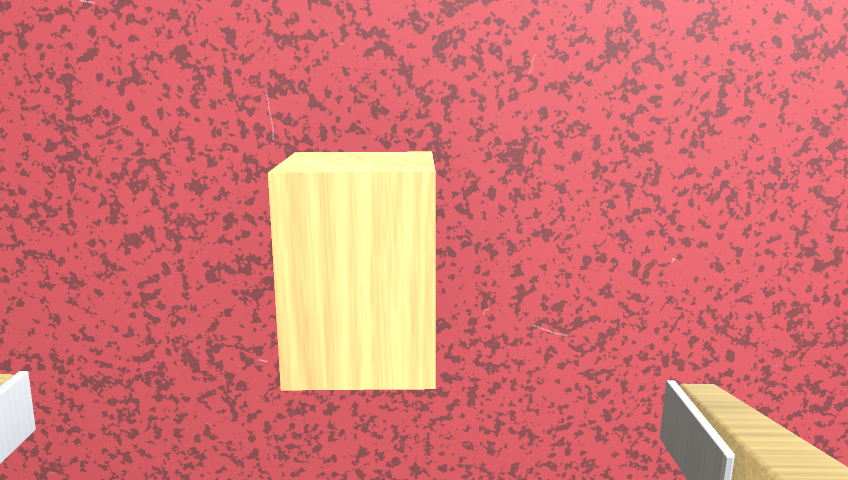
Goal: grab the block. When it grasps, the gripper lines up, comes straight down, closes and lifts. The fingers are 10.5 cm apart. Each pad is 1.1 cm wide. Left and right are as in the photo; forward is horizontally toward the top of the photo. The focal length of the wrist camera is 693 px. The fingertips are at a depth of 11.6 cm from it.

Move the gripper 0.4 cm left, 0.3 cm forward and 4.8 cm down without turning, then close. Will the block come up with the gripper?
No.
